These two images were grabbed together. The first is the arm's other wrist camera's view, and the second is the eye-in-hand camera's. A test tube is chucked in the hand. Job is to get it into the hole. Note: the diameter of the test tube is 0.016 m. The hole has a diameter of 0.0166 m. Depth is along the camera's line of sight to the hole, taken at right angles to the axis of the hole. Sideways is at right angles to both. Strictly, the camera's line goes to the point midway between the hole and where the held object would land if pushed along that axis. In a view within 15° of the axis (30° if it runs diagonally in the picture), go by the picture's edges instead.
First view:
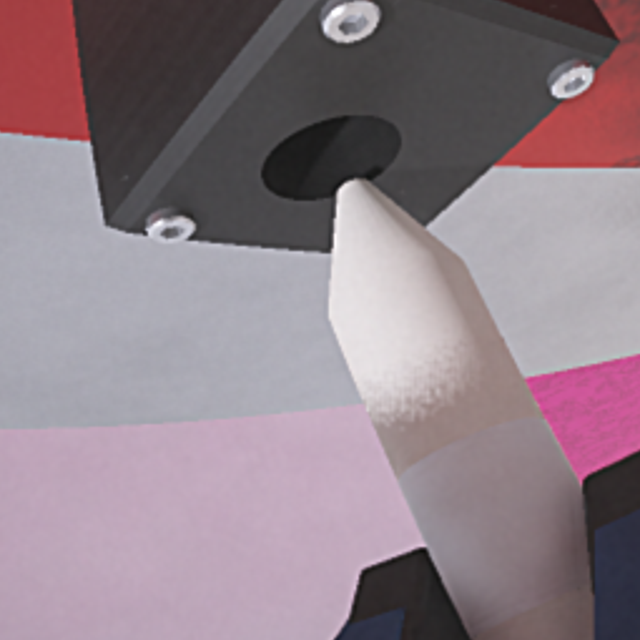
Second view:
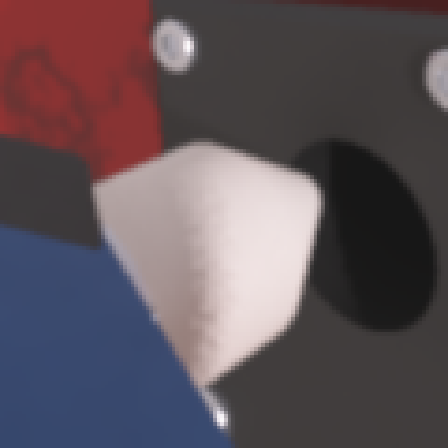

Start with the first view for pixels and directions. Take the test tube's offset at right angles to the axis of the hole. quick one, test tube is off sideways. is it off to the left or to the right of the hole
to the right
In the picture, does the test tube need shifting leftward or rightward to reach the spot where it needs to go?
It needs shifting leftward.
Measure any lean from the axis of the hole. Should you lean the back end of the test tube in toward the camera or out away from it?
away
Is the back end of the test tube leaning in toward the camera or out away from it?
toward
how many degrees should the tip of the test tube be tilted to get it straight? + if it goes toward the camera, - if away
+3°
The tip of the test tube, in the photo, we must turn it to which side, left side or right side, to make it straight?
right
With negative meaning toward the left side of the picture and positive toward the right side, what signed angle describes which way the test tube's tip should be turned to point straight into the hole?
+2°
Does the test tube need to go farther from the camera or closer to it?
Closer to the camera, by 5.2 mm.
